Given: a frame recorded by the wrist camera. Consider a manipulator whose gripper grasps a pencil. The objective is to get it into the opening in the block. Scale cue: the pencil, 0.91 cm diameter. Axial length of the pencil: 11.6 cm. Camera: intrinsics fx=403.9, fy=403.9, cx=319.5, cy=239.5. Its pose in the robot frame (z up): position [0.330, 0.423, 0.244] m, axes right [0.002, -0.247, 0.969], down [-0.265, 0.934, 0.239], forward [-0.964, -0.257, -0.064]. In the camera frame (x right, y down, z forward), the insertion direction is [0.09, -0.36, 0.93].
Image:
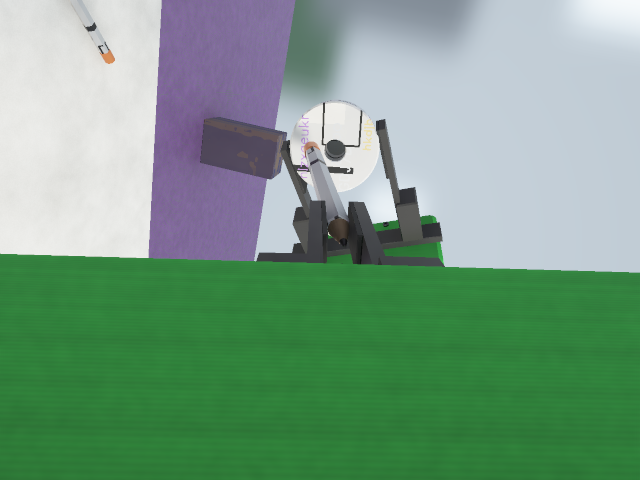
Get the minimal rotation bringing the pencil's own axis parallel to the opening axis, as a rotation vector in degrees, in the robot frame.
[-7, 10, -4]
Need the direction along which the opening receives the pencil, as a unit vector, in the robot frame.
[-0.80, -0.60, -0.06]
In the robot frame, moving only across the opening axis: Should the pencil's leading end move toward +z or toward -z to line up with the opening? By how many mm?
+z, 13 mm
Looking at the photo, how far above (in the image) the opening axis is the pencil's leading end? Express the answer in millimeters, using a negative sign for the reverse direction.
+3
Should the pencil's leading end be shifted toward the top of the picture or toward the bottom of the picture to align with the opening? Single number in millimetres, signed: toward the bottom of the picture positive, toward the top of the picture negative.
+3
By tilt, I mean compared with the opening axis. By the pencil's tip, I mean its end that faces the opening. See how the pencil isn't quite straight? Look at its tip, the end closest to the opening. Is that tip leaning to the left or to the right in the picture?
Left
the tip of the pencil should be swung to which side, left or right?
right
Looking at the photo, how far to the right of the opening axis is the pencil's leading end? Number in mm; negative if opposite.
-13
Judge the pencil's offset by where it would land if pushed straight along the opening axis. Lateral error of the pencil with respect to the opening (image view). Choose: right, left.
Left
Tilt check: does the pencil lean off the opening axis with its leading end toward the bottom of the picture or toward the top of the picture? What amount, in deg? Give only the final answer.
Up, 7 deg
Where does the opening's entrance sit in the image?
(334, 150)
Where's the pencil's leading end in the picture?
(311, 148)
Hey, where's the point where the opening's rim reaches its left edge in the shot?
(324, 150)
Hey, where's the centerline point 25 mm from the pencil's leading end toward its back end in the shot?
(315, 161)
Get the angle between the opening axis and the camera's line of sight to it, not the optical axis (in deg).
9 deg
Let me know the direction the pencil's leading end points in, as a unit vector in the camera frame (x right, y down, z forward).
[-0.11, -0.47, 0.88]
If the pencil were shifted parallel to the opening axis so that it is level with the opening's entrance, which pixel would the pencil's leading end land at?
(313, 145)
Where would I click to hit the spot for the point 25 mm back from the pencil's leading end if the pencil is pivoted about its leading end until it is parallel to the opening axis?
(306, 156)
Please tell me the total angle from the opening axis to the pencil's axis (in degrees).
13 deg
